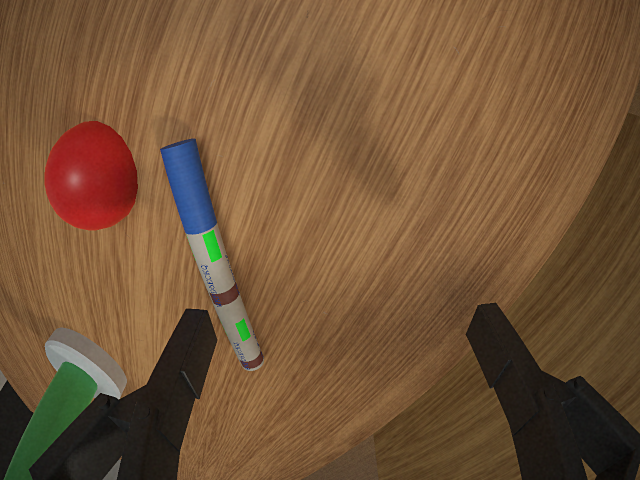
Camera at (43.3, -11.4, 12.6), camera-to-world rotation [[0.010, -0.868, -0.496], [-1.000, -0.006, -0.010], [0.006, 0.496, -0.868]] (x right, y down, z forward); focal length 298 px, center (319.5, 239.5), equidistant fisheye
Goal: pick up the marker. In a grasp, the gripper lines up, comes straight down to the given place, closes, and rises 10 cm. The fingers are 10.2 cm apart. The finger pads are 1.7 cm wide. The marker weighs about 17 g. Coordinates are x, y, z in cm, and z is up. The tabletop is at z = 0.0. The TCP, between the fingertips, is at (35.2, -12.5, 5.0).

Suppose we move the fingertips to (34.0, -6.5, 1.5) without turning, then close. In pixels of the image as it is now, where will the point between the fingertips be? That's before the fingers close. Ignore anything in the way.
(219, 288)

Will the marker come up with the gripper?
No
